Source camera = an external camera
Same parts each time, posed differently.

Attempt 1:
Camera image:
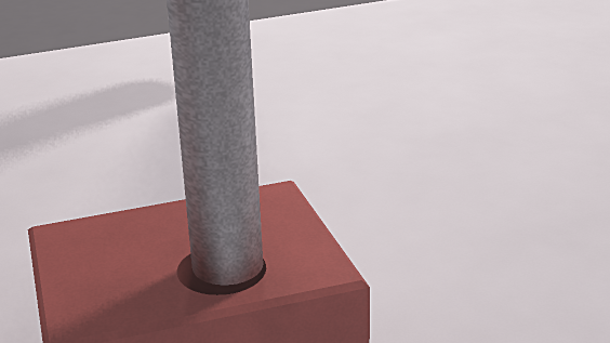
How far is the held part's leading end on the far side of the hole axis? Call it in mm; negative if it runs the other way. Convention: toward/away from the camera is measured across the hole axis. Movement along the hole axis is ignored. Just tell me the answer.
-1.5

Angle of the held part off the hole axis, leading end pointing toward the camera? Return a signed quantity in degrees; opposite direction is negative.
0

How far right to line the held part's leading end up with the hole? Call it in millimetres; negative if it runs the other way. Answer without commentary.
-1.8

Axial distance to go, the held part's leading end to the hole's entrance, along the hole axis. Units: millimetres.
2.3 mm

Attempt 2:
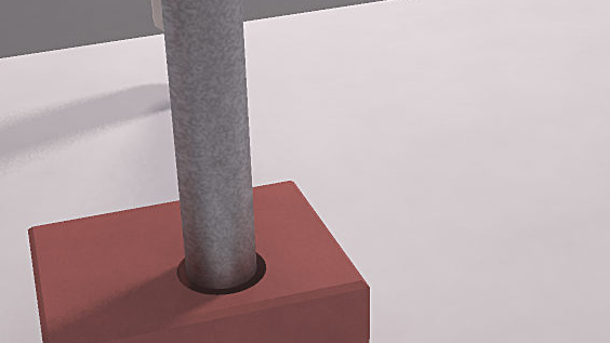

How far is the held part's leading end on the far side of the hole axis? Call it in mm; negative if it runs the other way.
0.0

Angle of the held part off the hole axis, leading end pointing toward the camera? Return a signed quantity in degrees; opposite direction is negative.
0

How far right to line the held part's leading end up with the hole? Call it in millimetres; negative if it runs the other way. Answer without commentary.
0.0

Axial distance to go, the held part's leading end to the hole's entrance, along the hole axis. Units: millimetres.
0.2 mm

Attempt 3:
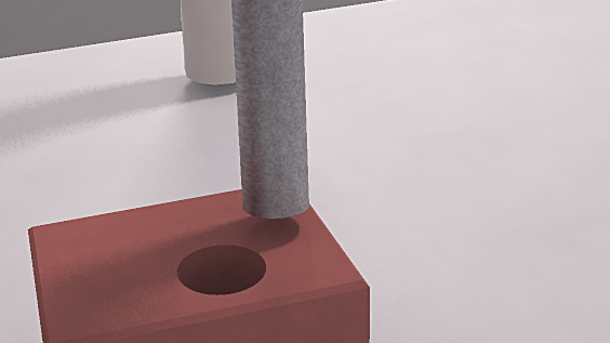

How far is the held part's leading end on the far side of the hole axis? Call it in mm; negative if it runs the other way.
22.4

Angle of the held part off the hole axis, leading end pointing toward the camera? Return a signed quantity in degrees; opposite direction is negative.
8

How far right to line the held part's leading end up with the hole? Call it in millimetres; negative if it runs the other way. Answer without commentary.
-17.2

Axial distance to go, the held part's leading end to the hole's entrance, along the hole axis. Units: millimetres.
7.1 mm

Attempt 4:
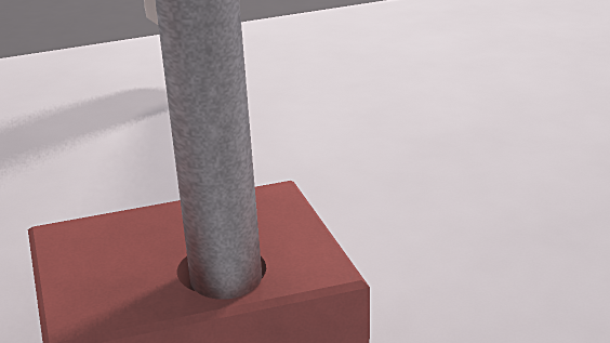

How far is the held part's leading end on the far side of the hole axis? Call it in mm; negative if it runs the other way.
-5.2

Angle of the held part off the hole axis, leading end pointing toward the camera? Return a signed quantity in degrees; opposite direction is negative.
-2

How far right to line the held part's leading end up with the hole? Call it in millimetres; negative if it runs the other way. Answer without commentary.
-1.1

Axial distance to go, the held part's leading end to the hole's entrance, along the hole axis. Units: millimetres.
0.6 mm

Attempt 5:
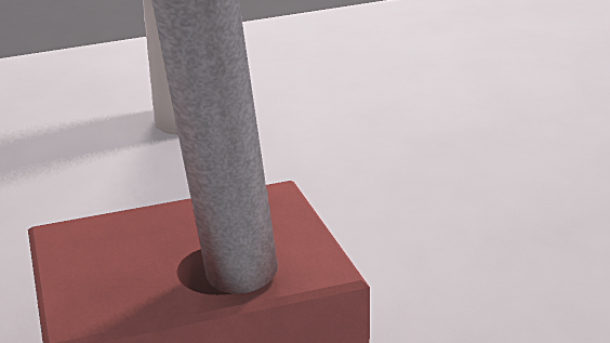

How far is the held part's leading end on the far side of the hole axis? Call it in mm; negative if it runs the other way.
-4.8

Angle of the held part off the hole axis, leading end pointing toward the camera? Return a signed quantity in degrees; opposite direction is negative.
-7

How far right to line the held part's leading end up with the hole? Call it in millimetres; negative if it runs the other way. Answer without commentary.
-5.7

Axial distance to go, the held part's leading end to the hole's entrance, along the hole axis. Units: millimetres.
2.7 mm

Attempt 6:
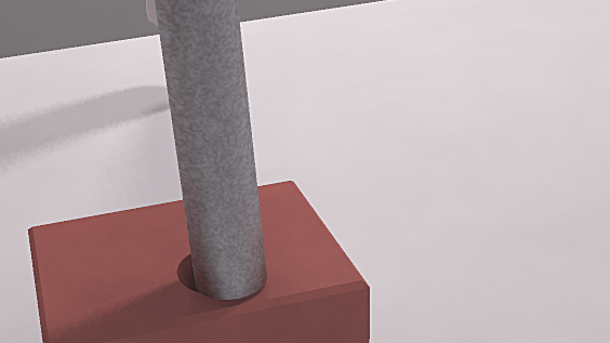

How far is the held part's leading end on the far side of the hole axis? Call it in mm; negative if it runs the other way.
-6.8

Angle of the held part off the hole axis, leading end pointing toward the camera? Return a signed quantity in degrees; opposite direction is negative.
2

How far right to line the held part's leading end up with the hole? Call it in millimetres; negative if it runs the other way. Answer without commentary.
-2.5

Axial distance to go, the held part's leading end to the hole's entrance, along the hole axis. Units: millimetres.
0.8 mm

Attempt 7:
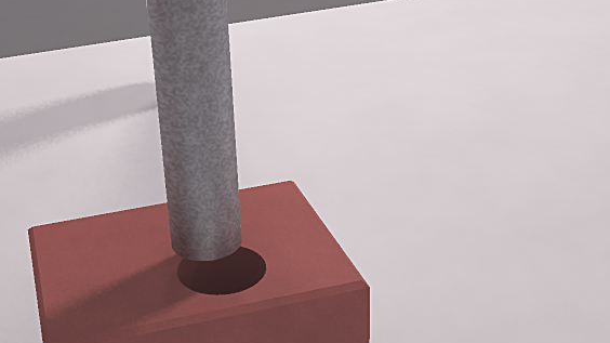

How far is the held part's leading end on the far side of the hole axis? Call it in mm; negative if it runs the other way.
3.9

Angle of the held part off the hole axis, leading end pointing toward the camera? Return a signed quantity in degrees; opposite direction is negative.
0

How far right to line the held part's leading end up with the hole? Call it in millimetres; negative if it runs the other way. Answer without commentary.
3.7

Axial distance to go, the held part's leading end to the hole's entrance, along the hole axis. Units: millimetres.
7.2 mm
